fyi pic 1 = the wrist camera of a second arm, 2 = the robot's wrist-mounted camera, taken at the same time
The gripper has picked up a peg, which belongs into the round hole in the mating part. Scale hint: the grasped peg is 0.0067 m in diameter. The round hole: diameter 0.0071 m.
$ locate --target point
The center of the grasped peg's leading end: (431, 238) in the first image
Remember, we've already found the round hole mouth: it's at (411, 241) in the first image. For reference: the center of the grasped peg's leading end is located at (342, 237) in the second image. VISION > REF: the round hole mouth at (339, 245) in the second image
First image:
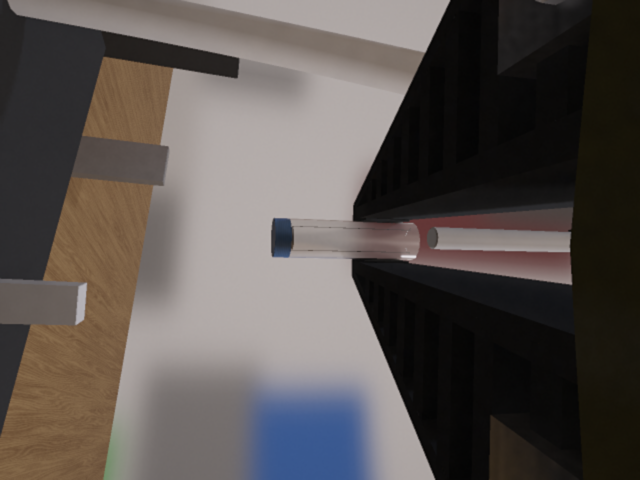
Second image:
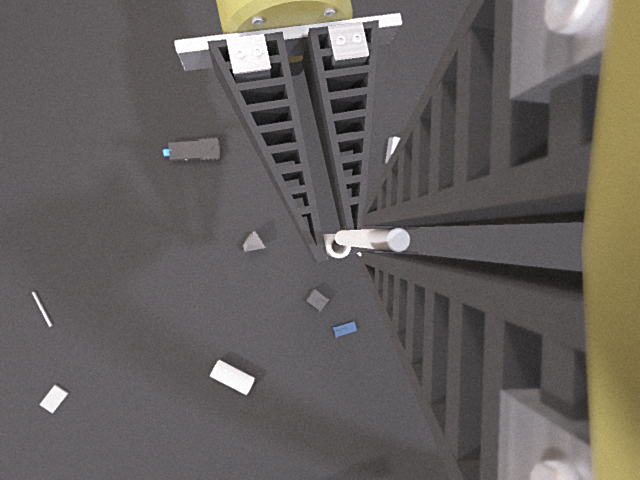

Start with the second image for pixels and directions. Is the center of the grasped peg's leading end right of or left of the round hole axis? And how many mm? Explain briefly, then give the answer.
Tip at (342, 237), round hole at (339, 245)
Gap along the axis ≈ 4.9 mm
Pushed straight in, it lands at (339, 237)
Its miss has a component of 0.9 px right
Scale that way ≈ 2.06 px/mm
Offset = 0.9 / 2.06 = 0.4 mm
So: right, 0.4 mm
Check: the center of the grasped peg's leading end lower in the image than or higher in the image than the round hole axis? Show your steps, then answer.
Tip at (342, 237), round hole at (339, 245)
Gap along the axis ≈ 4.9 mm
Pushed straight in, it lands at (339, 237)
Its miss has a component of 8.1 px up in the image
Scale that way ≈ 2.1 px/mm
Offset = 8.1 / 2.1 = 3.9 mm
So: higher
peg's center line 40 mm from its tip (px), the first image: (542, 241)
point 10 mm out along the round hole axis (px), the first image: (440, 242)
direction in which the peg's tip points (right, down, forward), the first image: [-0.97, -0.03, -0.23]
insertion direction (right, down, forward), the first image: [-0.97, -0.03, -0.23]
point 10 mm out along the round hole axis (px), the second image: (343, 246)
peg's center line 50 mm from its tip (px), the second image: (372, 238)
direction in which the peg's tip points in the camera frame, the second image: [-0.16, 0.01, 0.99]
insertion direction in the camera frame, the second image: [-0.16, 0.01, 0.99]
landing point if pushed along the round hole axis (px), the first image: (416, 237)
